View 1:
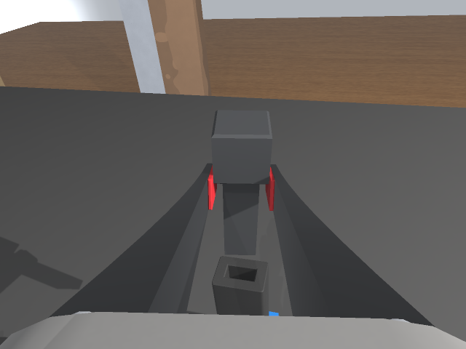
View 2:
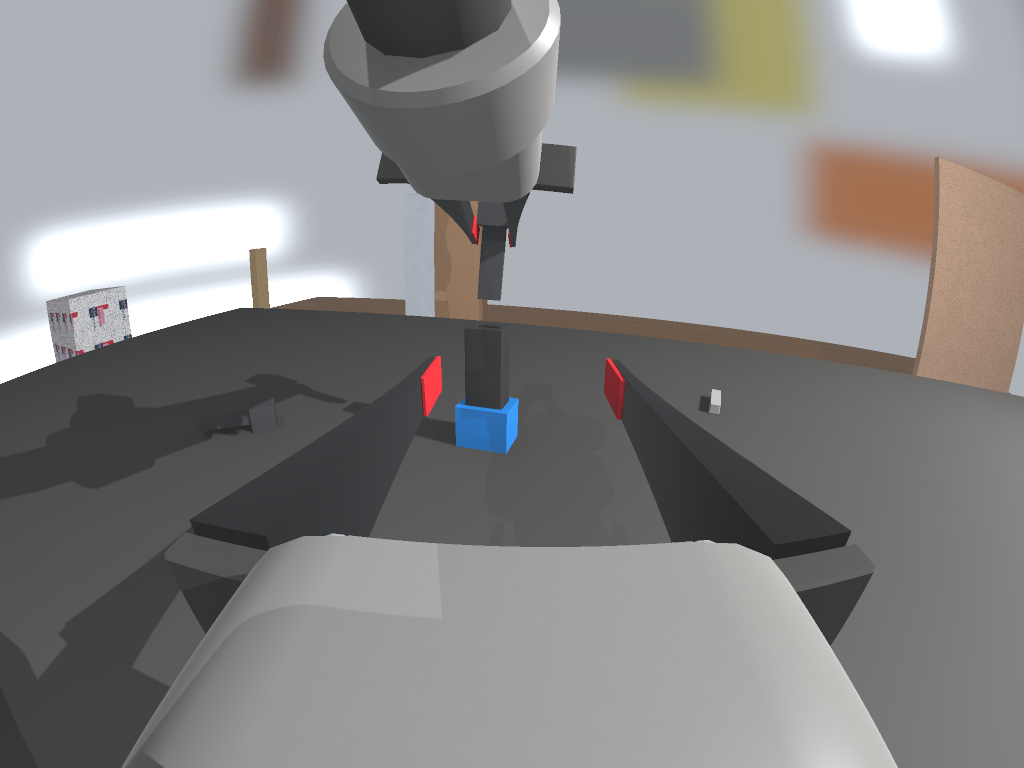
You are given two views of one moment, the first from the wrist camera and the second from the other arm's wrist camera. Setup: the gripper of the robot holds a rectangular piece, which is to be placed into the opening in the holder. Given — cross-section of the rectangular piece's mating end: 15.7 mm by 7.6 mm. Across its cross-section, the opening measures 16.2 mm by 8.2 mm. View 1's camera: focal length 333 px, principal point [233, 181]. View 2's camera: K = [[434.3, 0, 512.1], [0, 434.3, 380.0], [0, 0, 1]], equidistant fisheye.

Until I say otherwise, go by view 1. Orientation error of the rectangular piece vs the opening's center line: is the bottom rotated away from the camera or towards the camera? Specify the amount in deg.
1.0° away
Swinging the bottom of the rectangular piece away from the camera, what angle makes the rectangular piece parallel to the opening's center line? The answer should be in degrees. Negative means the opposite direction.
-1.0
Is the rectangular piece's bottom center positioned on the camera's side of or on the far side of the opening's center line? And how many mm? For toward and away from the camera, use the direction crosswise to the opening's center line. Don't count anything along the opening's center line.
0.7 mm to the camera's side
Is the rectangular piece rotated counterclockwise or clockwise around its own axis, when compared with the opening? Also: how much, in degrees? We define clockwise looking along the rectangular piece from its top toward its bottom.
11.5° counterclockwise
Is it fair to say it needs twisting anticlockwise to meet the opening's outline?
No
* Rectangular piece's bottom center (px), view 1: [240, 249]
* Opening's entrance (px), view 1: [240, 272]
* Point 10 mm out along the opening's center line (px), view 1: [239, 260]
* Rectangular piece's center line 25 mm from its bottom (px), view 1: [240, 213]
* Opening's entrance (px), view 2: [487, 326]
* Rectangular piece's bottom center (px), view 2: [489, 299]
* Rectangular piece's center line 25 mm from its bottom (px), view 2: [491, 263]
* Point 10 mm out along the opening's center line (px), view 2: [487, 312]
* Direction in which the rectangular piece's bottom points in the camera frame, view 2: [-0.09, 0.94, 0.34]
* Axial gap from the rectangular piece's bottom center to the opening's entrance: 19.5 mm
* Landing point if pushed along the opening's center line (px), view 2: [488, 326]
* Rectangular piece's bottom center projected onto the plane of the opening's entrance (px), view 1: [242, 273]
